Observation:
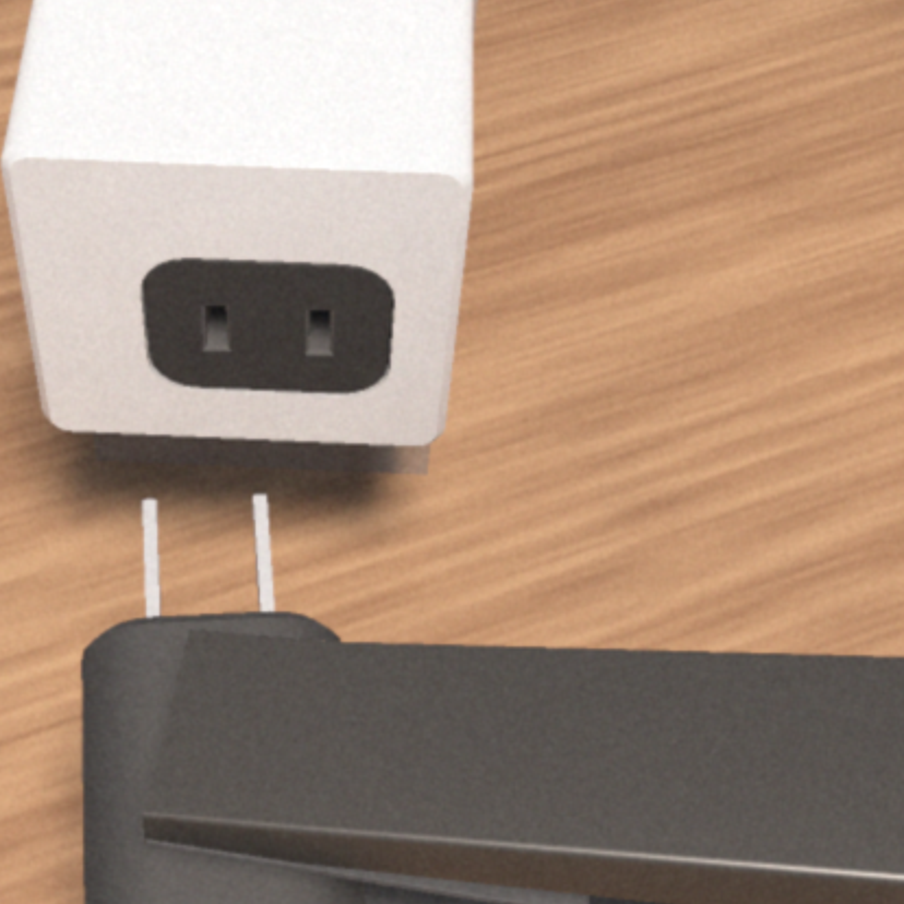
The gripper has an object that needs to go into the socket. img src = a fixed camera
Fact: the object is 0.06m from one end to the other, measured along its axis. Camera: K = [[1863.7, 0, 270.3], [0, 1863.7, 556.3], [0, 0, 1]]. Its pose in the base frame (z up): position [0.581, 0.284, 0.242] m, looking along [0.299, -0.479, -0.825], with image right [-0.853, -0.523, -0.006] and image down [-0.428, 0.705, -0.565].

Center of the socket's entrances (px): (267, 330)
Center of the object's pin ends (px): (204, 509)
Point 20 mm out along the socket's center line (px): (257, 460)
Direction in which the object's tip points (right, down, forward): [-0.06, -0.86, 0.50]
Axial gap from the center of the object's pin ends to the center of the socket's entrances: 25.2 mm
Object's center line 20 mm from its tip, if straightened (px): (190, 656)
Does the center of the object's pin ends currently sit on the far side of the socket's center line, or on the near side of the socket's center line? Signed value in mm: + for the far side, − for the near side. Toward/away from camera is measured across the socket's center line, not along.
3.5
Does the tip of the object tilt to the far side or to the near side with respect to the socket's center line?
Near side
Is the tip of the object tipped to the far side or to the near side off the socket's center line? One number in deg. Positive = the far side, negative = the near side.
-3.7
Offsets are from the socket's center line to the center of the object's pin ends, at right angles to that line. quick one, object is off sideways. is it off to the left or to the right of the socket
to the left
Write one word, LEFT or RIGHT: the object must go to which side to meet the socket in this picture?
RIGHT
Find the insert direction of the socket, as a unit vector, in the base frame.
[0.47, -0.88, 0.00]
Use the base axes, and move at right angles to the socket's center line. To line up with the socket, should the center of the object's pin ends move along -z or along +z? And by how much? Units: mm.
+z, 3.1 mm
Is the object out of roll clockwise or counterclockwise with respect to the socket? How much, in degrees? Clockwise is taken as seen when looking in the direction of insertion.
Clockwise, 1.1°
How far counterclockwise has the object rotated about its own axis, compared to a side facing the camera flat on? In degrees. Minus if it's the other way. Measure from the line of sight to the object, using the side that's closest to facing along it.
-0.6
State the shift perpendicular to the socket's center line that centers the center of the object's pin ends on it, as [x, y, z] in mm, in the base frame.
[-5.1, -2.7, 3.1]
